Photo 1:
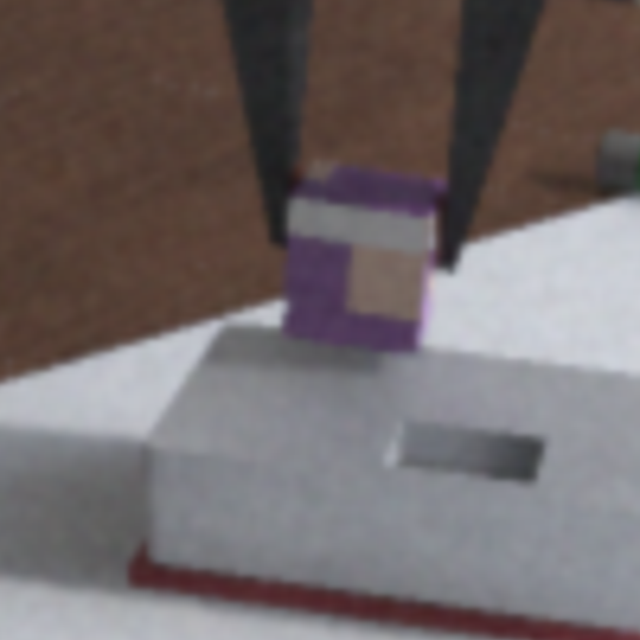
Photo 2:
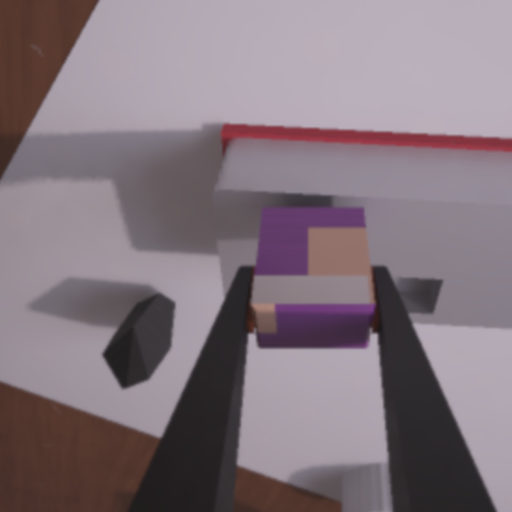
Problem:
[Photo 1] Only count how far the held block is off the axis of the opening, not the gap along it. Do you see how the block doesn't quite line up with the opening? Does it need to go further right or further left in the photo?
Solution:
It needs to go further right.
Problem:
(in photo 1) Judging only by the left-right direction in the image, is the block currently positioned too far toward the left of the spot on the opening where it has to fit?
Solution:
Yes
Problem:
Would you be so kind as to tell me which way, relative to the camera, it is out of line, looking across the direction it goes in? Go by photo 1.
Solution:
Away from the camera
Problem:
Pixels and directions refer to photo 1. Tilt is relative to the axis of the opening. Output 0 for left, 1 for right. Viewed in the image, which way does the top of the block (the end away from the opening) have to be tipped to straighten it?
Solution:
0
